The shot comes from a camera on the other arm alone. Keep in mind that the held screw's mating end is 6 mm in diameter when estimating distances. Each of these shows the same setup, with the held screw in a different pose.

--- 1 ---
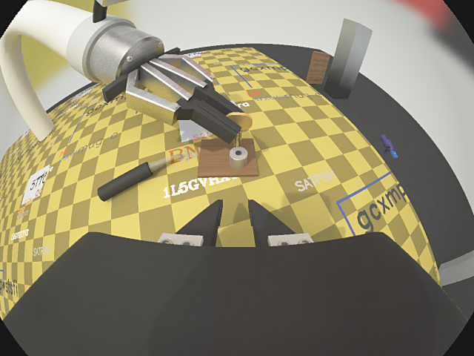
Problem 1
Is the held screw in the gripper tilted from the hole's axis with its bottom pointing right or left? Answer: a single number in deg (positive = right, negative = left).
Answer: -1
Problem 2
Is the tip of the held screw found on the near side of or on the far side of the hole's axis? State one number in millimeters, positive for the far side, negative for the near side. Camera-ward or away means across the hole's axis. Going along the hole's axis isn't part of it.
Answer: -3.0
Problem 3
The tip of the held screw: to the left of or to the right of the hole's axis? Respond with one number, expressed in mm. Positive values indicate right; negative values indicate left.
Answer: -1.2

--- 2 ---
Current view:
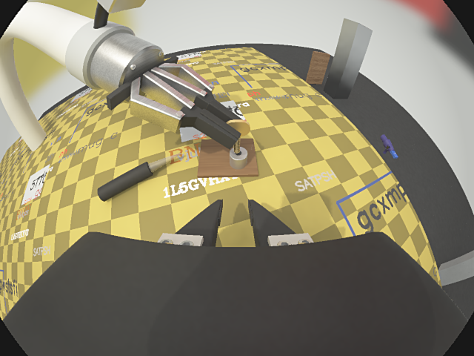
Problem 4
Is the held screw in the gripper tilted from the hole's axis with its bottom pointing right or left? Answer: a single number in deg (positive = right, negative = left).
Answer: 0
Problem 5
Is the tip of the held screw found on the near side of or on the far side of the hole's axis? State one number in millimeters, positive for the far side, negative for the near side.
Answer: +0.1
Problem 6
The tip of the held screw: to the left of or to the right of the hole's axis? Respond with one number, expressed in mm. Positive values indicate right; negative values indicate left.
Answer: -1.7
